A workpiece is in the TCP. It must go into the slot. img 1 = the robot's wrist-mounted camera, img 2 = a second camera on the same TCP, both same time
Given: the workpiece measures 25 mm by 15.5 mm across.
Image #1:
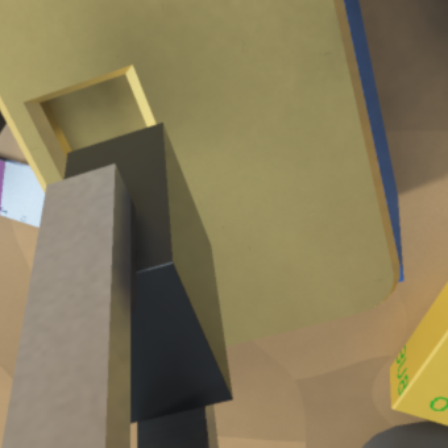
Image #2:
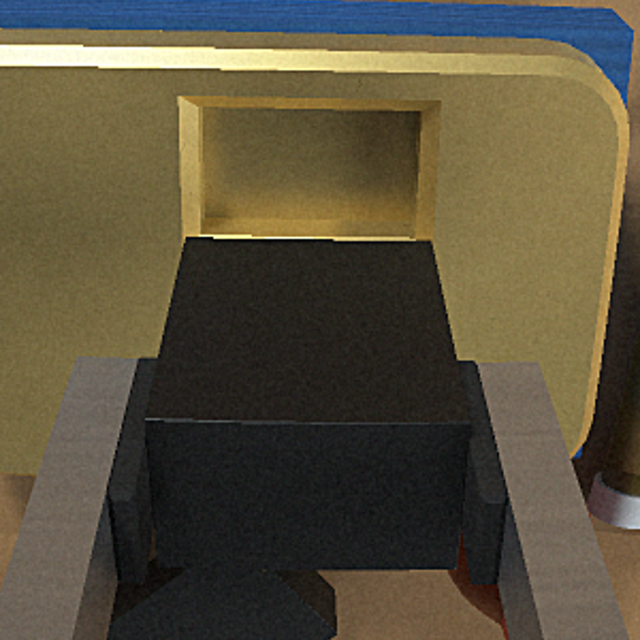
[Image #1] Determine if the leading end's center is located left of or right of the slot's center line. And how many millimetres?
5.9 mm right
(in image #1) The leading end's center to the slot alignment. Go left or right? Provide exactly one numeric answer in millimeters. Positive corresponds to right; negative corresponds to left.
-5.9
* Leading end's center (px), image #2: (307, 305)
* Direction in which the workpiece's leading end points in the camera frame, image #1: [0.01, -0.57, 0.82]
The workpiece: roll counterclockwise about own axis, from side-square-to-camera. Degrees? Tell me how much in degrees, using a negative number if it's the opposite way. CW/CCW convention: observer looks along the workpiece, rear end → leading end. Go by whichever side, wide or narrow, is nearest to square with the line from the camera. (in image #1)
19
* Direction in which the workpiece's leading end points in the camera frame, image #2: [-0.08, -0.32, 0.94]
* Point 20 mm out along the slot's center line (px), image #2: (307, 258)
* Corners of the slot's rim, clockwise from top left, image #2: (196, 112), (423, 116), (416, 245), (199, 242)
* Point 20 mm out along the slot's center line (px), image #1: (105, 219)
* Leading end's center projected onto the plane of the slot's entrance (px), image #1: (141, 142)
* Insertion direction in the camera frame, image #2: [-0.08, -0.32, 0.94]
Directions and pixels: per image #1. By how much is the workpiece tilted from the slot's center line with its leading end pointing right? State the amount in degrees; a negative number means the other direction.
0
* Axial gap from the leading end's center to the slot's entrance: 18.1 mm
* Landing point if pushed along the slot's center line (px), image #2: (308, 230)
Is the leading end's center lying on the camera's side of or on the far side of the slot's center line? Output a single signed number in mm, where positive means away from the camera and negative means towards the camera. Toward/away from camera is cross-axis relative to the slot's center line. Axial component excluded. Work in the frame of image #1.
-2.4
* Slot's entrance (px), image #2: (308, 181)
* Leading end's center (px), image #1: (142, 200)
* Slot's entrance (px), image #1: (108, 153)
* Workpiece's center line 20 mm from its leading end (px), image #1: (144, 284)
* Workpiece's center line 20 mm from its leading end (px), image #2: (307, 413)
